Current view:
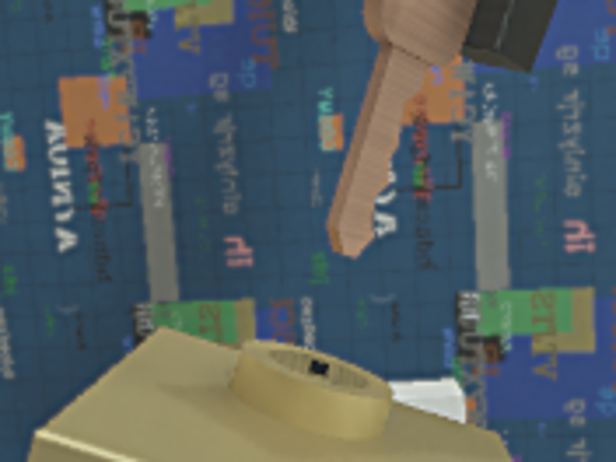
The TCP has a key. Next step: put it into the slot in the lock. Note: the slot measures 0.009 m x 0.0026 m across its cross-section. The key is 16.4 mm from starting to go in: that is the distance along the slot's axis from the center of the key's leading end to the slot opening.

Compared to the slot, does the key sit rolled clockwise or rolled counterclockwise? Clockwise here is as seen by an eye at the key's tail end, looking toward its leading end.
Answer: clockwise
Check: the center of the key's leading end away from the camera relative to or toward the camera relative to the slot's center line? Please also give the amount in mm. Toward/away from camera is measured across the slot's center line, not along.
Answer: Unclear from this view: probably between 16.0 mm toward and 5.0 mm toward. A closer look or another angle would help.
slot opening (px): [318, 368]
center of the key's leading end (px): [344, 254]
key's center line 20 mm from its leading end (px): [392, 97]
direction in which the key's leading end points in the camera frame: [-0.29, 0.95, 0.13]
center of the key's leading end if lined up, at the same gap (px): [356, 252]
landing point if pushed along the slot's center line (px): [305, 375]
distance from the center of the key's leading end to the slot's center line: 7.5 mm
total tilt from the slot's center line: 2°
